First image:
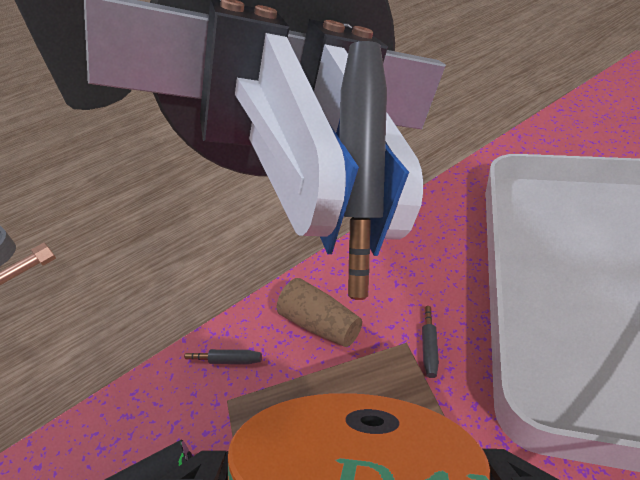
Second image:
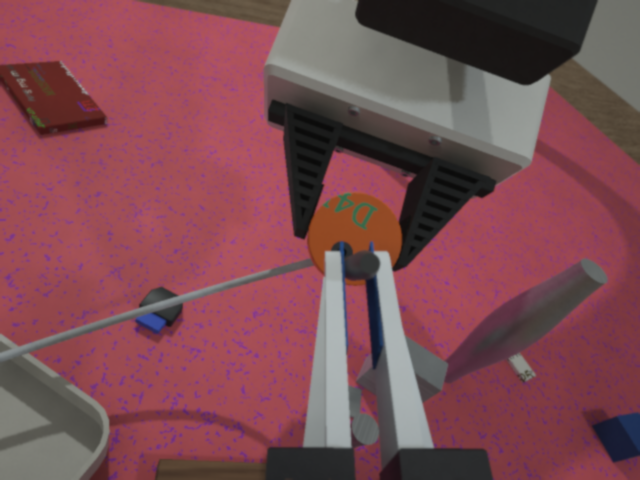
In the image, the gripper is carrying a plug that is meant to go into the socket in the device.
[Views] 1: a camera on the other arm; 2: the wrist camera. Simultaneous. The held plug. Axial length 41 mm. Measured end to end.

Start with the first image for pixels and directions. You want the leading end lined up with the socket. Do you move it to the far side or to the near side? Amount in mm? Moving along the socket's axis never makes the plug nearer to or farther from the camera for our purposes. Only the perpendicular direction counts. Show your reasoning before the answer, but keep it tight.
Leading end at [358, 298], socket at [372, 421]
Gap along the axis ≈ 18.3 mm
Pushed straight in, it lands at [355, 403]
Its miss has a component of 16.7 px to the far side
Scale that way ≈ 2.61 px/mm
Offset = 16.7 / 2.61 = 6.4 mm
Answer: near side, 6.4 mm
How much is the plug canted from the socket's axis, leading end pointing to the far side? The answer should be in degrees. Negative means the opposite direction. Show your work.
If it were straight, the plug would be seen about 79° from end-on
It's seen about 77° from end-on
Its back end leans 79 - 77 = 2° to the near side, so its leading end points to the far side
Answer: 2
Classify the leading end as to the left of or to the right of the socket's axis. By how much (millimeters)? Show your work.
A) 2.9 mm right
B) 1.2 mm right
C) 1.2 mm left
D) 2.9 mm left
Leading end at [358, 298], socket at [372, 421]
Gap along the axis ≈ 18.3 mm
Pushed straight in, it lands at [355, 403]
Its miss has a component of 17.6 px left
Scale that way ≈ 6.07 px/mm
Offset = 17.6 / 6.07 = 2.9 mm
Answer: D
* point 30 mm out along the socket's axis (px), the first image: [378, 231]
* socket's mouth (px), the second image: [341, 252]
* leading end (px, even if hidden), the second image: [347, 270]
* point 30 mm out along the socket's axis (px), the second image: [351, 247]
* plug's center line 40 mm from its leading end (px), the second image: [369, 263]
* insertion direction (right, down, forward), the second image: [-0.03, 0.07, 1.00]
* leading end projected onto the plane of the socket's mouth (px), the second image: [341, 270]
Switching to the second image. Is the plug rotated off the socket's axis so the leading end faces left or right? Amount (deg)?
left, 1 degree
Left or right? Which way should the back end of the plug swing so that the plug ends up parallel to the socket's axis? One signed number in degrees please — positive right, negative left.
-1
